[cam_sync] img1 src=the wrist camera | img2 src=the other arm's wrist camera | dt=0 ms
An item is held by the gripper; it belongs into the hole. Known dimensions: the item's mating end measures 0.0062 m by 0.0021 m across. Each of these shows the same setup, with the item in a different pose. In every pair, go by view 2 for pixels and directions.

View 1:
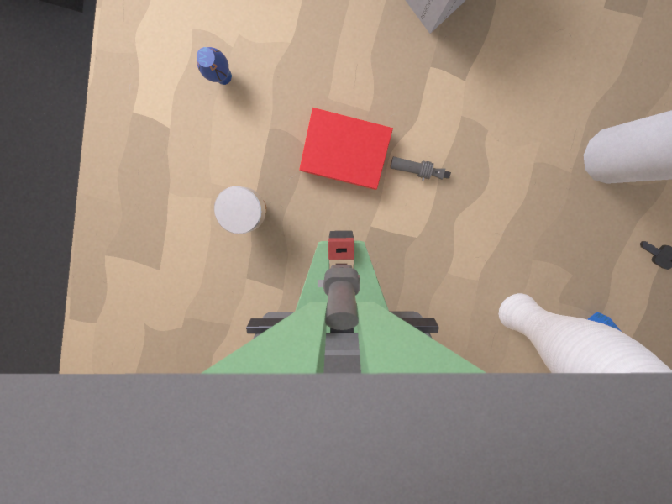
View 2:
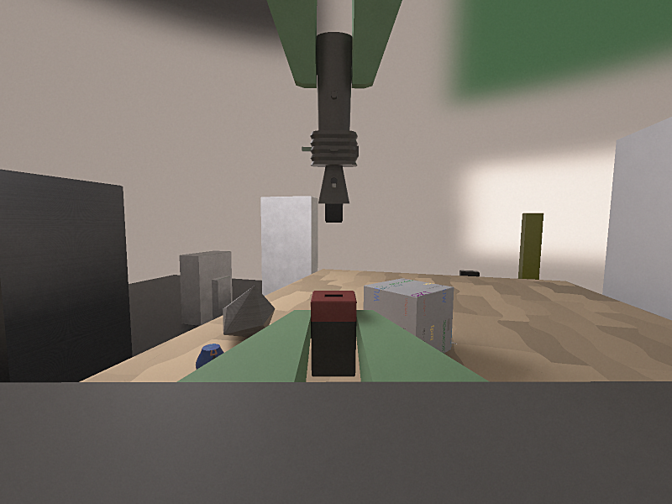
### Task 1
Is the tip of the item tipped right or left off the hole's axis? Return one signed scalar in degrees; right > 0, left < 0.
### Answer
0

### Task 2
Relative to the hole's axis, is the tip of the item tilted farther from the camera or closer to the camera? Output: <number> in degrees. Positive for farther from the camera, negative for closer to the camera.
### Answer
0

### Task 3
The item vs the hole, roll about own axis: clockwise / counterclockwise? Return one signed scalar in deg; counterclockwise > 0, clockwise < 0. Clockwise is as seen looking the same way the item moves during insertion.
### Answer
0

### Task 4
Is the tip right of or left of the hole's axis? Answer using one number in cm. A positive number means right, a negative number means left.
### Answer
0.00

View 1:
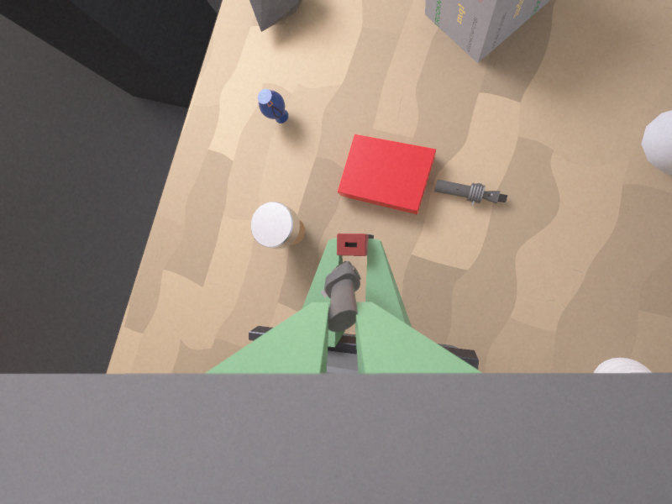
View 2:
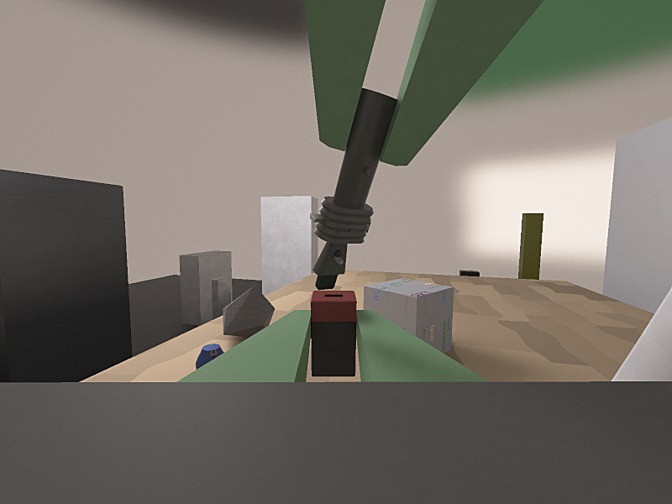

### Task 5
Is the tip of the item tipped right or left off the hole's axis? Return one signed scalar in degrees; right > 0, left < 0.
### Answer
-14

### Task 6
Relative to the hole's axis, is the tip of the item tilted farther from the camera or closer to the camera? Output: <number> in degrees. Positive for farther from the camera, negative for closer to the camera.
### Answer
15

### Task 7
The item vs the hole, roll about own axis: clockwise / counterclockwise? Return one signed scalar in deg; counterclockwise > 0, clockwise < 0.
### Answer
32

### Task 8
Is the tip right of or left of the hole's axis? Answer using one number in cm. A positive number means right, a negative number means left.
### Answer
-0.33

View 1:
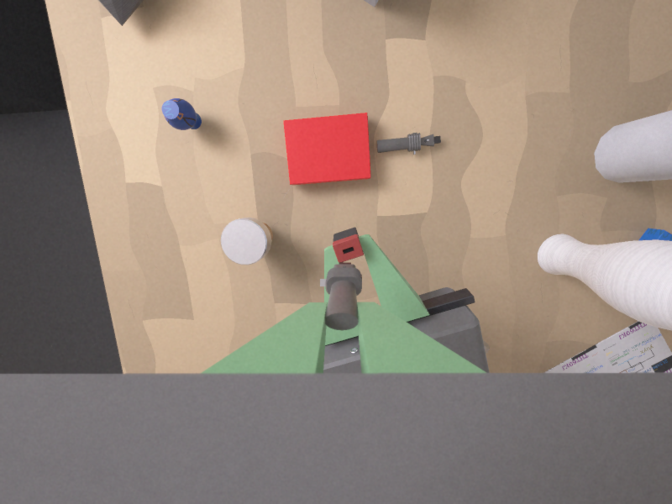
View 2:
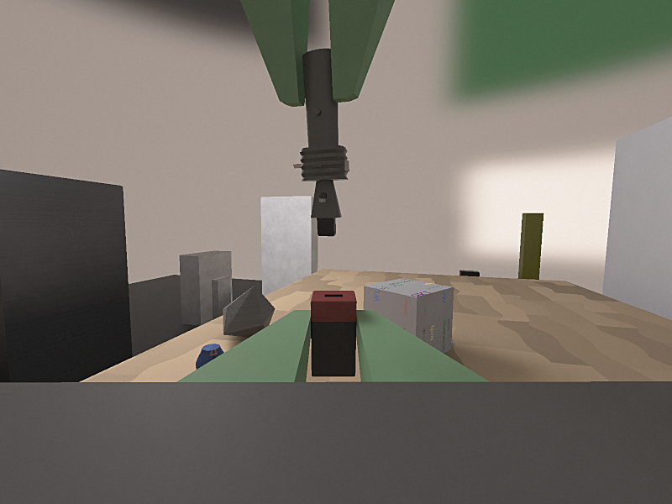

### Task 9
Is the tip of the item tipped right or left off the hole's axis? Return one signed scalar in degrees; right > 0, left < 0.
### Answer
2

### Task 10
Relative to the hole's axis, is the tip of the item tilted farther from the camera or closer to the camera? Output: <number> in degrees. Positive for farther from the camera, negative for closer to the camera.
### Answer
0

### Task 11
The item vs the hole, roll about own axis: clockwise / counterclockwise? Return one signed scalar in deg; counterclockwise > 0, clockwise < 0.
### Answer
-18

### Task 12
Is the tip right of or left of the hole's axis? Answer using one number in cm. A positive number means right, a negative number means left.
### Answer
-0.24

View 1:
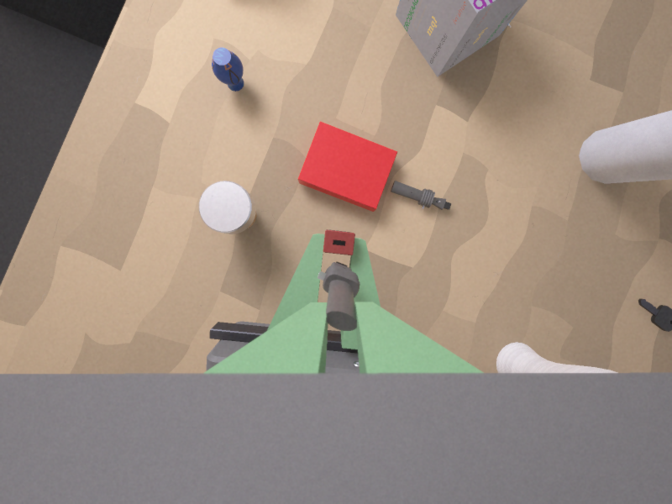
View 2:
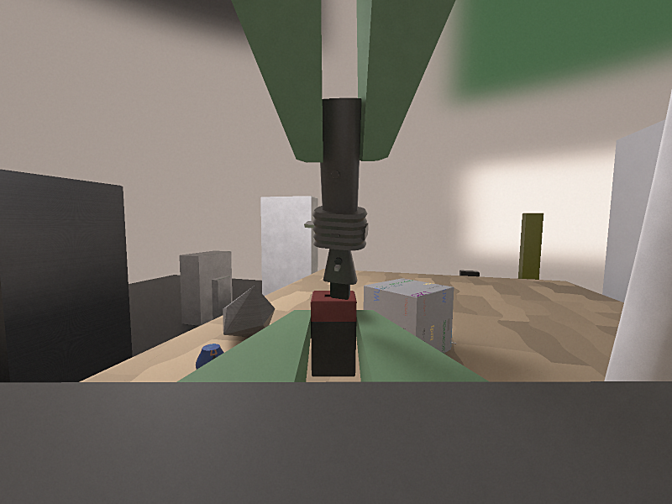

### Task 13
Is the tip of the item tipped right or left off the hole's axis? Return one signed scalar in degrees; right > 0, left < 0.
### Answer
1

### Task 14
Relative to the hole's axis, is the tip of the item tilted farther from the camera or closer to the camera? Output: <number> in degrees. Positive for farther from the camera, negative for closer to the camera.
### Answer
12

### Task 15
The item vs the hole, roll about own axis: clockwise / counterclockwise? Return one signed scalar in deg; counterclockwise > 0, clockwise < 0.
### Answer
-15

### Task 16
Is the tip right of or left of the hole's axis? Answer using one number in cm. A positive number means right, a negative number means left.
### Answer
0.23

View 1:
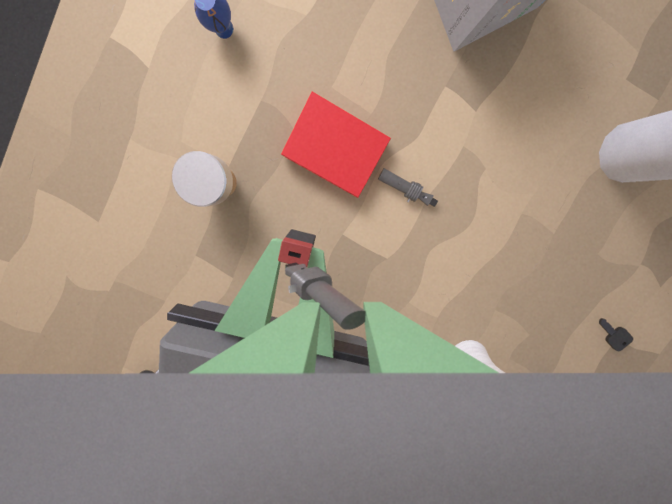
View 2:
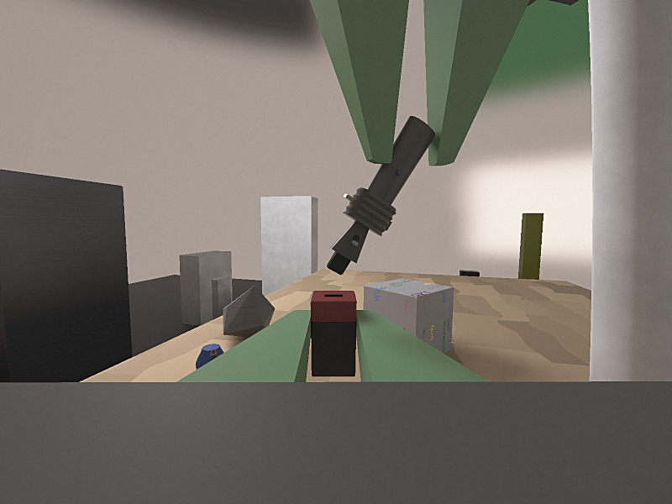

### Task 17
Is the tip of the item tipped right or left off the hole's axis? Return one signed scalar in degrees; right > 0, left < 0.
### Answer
-31

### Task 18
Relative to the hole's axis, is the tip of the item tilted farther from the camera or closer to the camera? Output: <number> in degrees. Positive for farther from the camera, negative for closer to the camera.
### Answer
-6

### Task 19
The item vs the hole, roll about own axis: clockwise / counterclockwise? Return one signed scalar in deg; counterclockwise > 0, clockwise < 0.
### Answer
15

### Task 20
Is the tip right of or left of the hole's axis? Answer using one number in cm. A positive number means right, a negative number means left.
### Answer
0.00

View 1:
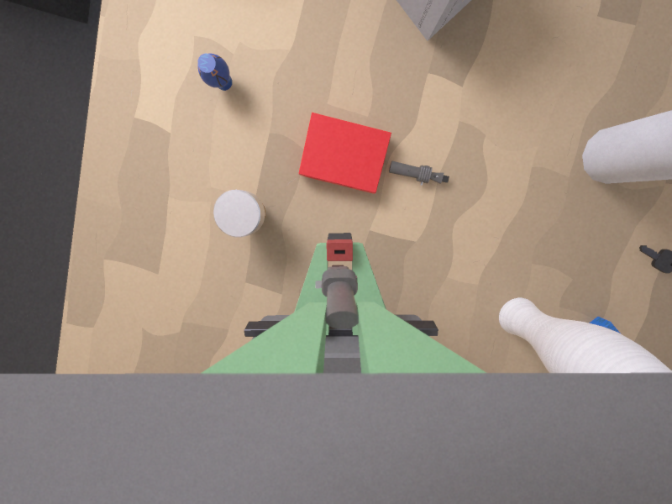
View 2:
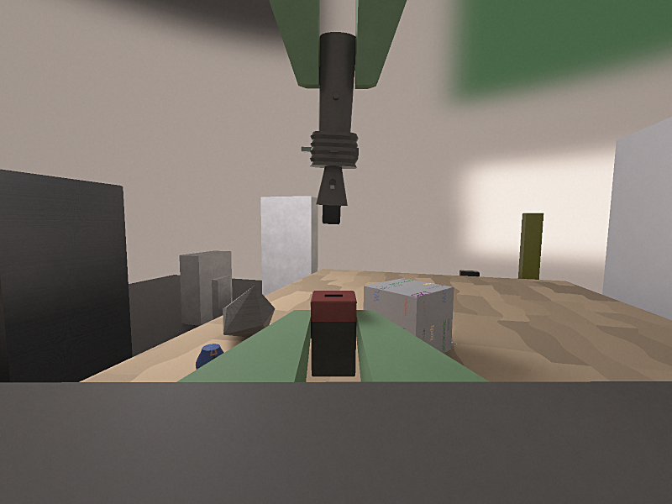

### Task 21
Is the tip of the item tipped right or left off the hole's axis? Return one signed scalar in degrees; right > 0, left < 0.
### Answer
-2

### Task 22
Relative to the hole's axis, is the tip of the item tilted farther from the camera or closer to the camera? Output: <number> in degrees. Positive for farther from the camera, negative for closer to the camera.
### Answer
0

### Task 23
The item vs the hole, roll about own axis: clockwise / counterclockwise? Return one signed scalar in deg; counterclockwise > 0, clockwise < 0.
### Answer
0

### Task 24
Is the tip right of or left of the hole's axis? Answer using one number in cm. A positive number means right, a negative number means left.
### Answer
-0.10
